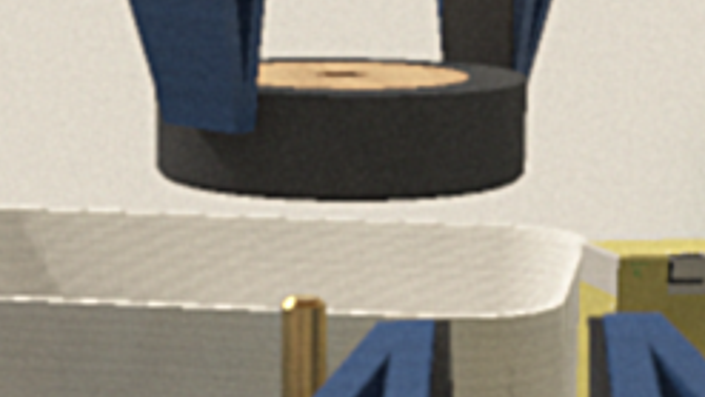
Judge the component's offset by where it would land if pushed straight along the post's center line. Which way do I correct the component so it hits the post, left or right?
left
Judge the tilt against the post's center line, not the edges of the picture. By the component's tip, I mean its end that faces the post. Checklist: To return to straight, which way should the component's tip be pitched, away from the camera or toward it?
The tip should be pitched 2.3° toward the camera.
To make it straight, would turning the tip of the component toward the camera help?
Yes
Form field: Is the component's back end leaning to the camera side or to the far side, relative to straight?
The back end leans 2.3° to the camera side.
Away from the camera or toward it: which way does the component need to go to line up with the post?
toward
